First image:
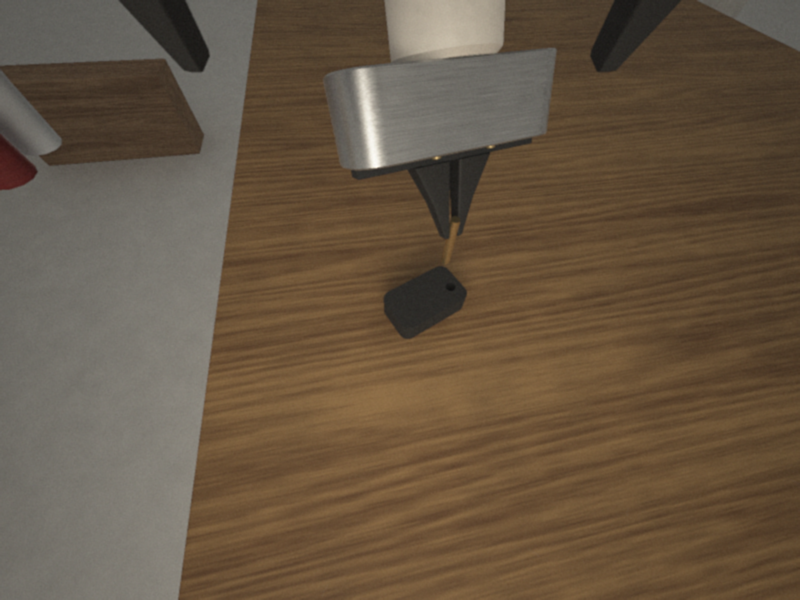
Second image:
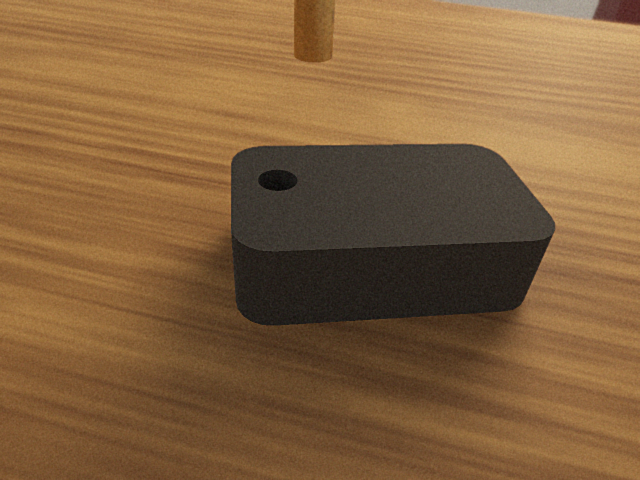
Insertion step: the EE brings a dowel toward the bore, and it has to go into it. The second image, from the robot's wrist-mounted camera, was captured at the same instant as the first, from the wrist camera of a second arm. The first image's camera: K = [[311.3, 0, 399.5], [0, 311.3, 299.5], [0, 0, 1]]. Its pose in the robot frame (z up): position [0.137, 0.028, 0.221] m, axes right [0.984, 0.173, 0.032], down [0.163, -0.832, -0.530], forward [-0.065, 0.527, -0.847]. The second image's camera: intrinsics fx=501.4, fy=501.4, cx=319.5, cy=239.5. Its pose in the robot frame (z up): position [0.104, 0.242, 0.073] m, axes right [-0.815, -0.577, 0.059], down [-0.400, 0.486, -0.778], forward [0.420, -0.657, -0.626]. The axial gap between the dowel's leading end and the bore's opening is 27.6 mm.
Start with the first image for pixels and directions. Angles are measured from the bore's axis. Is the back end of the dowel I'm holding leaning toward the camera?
No.
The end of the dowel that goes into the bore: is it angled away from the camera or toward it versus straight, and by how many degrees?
Toward the camera, 2°
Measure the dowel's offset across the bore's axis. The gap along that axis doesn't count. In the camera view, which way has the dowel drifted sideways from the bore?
To the left
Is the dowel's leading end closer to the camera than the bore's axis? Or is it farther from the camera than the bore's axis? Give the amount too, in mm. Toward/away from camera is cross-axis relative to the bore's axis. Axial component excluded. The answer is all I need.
Farther, 1 mm
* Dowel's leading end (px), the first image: [445, 261]
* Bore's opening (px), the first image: [450, 286]
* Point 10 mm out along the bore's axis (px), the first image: [452, 279]
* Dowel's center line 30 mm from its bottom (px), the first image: [452, 230]
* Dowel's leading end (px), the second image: [313, 55]
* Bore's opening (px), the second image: [277, 179]
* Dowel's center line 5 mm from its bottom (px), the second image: [314, 22]
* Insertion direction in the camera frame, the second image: [-0.06, 0.78, 0.63]
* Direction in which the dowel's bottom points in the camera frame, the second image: [-0.04, 0.77, 0.64]
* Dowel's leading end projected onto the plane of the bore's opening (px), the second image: [305, 200]
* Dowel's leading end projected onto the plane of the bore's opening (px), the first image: [439, 282]
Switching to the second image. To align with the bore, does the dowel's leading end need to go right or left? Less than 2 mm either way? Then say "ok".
Left
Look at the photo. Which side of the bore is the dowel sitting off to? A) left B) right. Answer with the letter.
B
